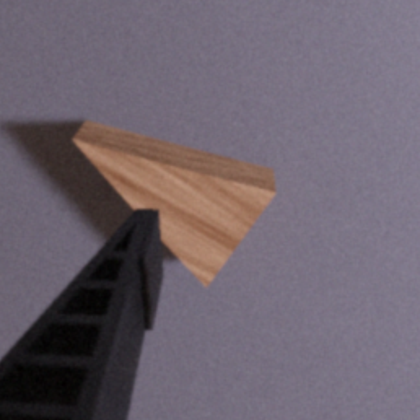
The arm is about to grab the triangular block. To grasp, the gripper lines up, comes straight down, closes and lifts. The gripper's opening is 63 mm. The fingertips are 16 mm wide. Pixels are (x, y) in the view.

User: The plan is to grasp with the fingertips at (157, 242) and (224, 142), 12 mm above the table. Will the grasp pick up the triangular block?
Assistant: Yes.
